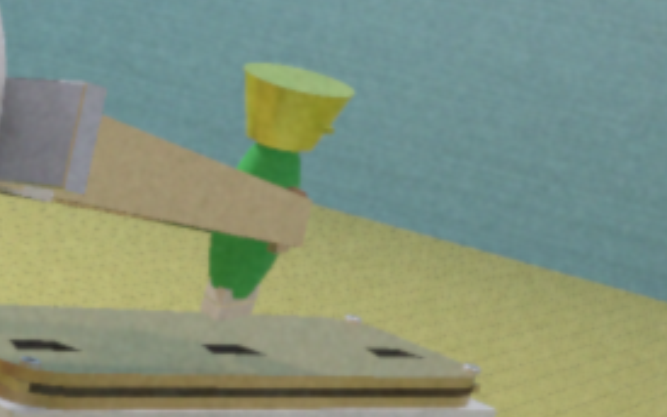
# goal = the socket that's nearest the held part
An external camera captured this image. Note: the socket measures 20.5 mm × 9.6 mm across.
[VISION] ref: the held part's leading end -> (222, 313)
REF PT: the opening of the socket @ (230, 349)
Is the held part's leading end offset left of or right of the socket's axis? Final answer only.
left

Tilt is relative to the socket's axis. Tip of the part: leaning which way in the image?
Left

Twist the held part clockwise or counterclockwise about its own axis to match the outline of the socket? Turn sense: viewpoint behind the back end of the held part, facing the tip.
clockwise

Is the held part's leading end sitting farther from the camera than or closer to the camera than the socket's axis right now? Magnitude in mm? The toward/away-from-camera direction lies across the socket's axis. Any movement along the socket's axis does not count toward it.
Can't tell exactly from this view: somewhere between 8.0 mm closer and 6.0 mm farther. I'd look again from closer, or from another side.

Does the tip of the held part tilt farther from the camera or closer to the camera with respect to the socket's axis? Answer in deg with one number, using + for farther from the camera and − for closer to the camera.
6

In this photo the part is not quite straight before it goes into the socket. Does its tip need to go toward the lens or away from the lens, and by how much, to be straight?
Toward the lens, 6°

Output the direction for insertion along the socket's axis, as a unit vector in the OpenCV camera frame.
[-0.20, 0.94, 0.26]

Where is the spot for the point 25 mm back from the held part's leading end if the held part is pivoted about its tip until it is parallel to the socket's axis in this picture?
(242, 223)

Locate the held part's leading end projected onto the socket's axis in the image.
(238, 314)

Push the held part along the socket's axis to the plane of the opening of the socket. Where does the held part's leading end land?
(214, 348)

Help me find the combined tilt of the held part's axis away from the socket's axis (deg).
8
